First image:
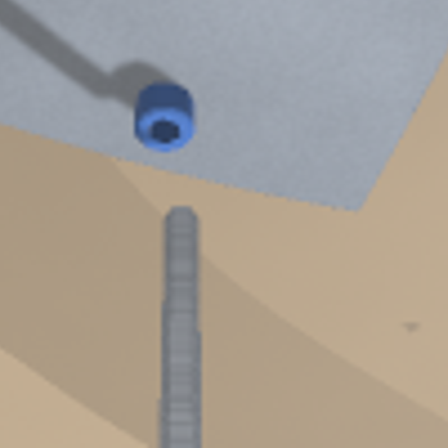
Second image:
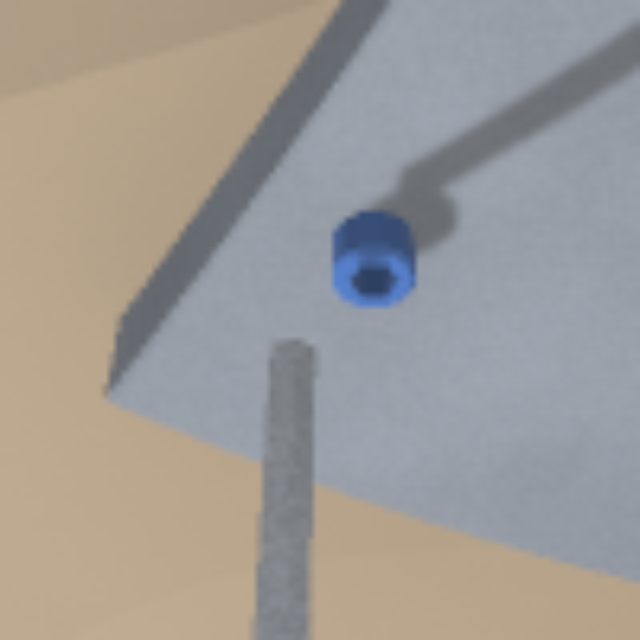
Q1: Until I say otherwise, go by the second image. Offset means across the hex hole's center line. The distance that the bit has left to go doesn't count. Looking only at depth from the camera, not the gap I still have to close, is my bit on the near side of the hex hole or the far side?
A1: It's on the far side.
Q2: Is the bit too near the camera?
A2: No
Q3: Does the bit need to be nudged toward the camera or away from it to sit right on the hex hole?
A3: Toward it
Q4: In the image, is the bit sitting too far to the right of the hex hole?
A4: No
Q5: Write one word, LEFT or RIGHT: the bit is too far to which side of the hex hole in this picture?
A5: LEFT
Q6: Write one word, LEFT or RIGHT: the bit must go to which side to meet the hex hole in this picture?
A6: RIGHT
